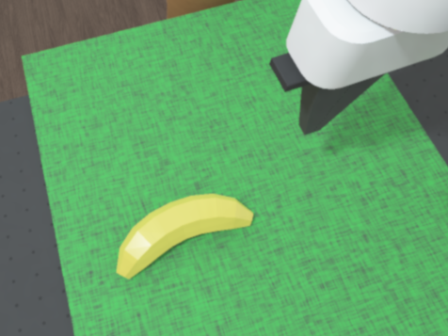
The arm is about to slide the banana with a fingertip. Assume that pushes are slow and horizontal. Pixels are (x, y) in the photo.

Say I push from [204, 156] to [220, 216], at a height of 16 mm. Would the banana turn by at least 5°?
Yes.
